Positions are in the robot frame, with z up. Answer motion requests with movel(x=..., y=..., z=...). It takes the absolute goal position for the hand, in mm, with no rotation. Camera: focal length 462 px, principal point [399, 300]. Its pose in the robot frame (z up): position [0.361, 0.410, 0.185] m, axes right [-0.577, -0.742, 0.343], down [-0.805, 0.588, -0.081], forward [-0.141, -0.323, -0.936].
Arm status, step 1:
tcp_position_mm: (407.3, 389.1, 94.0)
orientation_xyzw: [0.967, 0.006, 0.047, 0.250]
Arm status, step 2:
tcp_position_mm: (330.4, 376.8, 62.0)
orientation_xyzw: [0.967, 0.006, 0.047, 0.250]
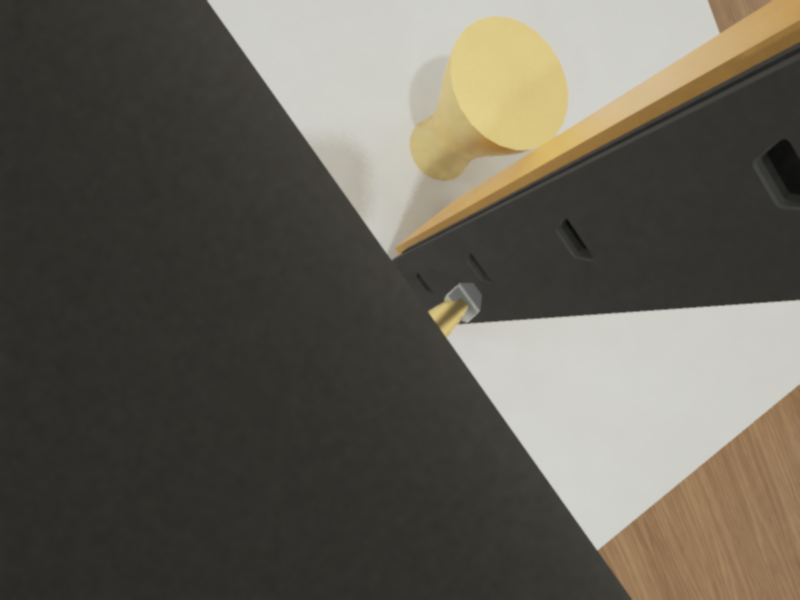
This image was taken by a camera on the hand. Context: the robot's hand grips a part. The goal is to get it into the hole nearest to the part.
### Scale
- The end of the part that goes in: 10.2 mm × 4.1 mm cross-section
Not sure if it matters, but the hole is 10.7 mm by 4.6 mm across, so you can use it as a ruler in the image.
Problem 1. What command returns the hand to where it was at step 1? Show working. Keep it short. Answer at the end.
Now at (330.4, 376.8, 62.0)
Move by (76.9, 12.3, 32.0)
x: 330.4 + 76.9 = 407.3
y: 376.8 + 12.3 = 389.1
z: 62.0 + 32.0 = 94.0
So: movel(x=407.3, y=389.1, z=94.0)
